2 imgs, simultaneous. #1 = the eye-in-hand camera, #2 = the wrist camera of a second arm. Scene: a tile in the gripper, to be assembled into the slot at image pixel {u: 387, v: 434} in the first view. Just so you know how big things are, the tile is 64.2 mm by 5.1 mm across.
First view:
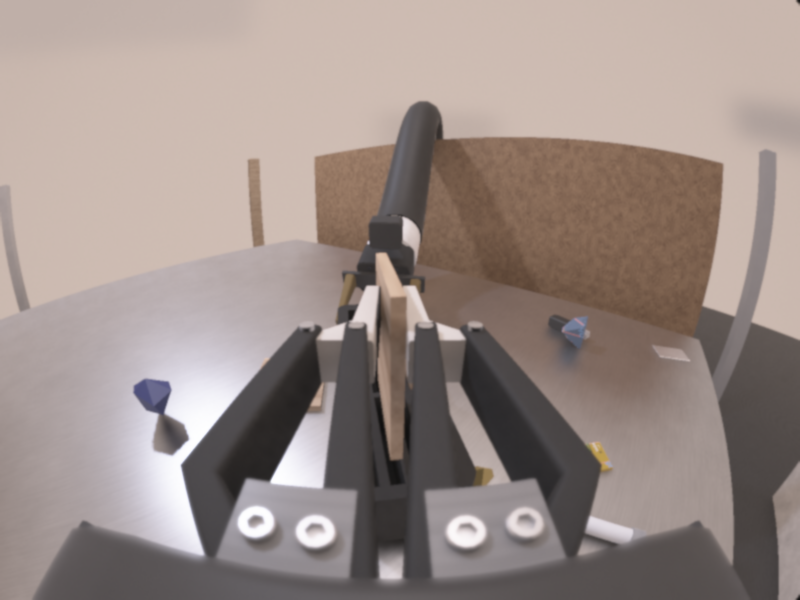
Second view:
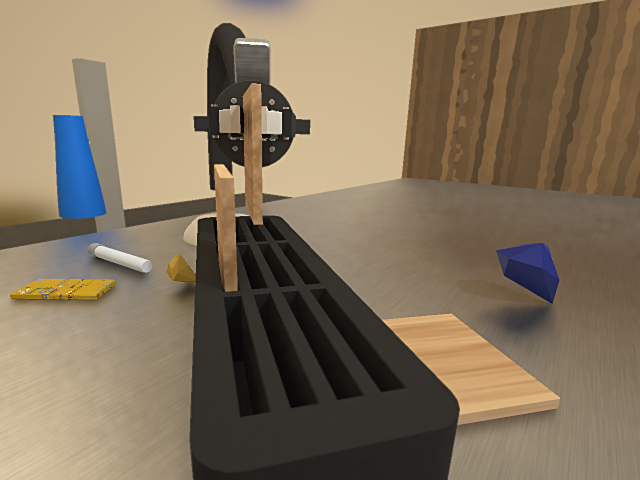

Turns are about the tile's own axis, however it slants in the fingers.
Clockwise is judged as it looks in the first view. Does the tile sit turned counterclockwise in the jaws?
yes
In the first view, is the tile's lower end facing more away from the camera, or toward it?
away
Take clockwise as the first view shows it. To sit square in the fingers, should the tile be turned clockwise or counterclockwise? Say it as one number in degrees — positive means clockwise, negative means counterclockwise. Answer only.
7
